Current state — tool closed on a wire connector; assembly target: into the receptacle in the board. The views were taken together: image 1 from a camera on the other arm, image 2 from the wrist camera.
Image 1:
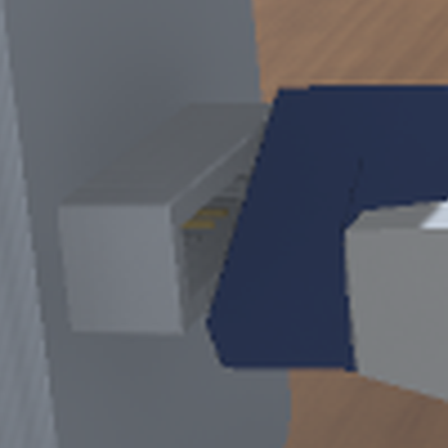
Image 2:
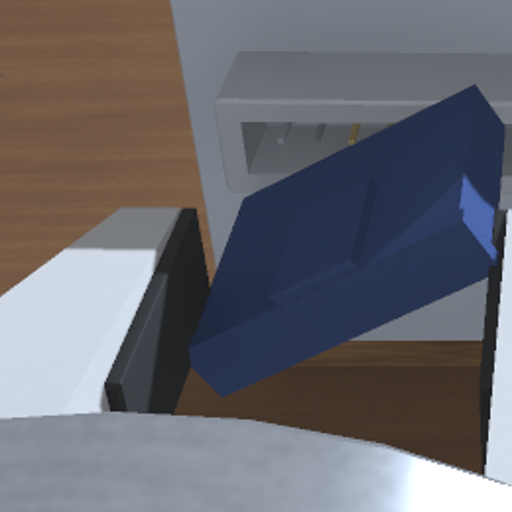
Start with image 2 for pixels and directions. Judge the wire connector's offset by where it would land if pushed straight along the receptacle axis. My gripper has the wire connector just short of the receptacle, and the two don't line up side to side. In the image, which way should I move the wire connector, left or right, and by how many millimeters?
Right, 1.1 mm
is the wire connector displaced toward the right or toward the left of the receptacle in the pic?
toward the left
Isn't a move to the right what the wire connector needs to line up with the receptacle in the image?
Yes
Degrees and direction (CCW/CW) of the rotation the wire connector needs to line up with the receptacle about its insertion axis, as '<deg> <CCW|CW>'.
30.3 CW
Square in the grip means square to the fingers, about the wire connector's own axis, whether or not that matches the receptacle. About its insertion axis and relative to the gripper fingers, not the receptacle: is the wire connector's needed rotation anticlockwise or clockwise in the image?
clockwise
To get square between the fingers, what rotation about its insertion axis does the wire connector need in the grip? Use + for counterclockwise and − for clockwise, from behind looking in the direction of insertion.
-30.3°
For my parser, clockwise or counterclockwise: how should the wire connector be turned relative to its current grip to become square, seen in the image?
clockwise
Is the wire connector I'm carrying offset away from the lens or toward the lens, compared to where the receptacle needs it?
It's offset away from the lens.
